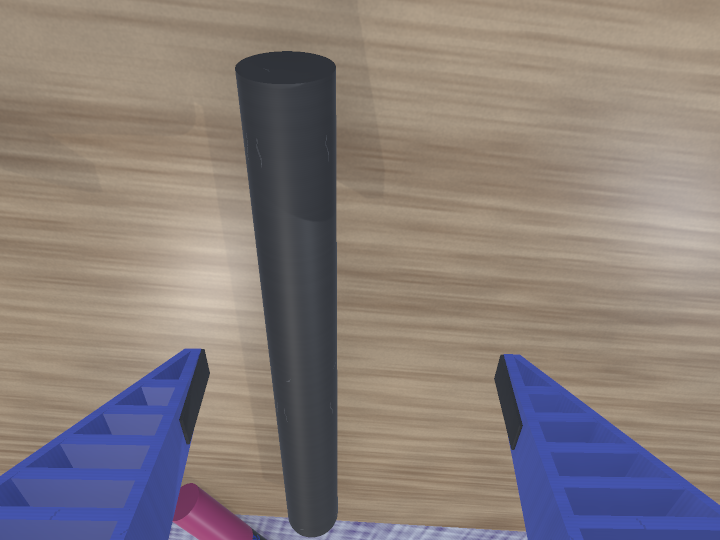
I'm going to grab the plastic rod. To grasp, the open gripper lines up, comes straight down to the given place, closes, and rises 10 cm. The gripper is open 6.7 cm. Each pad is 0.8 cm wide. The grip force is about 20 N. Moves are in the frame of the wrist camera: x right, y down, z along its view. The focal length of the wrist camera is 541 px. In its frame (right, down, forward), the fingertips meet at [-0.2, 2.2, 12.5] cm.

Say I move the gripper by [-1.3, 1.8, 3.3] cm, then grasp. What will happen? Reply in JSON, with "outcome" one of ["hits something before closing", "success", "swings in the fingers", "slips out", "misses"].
{"outcome": "misses"}

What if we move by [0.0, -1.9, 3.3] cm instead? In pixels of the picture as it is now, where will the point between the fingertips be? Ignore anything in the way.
[354, 279]

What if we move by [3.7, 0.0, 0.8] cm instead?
[501, 358]
